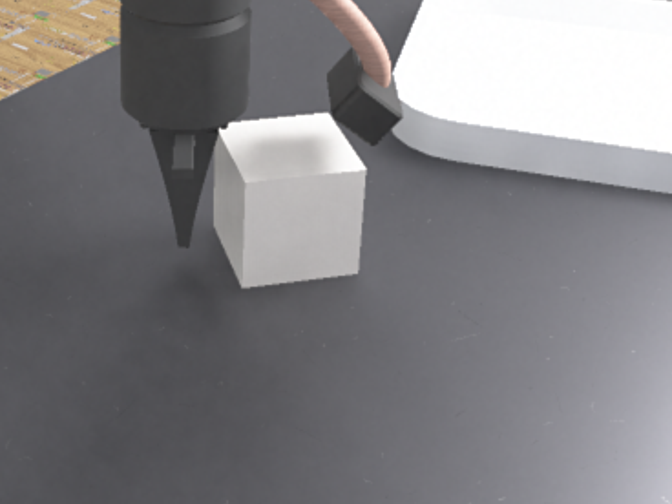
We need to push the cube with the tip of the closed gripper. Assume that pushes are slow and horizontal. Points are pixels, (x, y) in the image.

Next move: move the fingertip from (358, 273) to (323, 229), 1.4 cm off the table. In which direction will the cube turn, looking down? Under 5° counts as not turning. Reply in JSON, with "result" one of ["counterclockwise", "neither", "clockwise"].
{"result": "counterclockwise"}
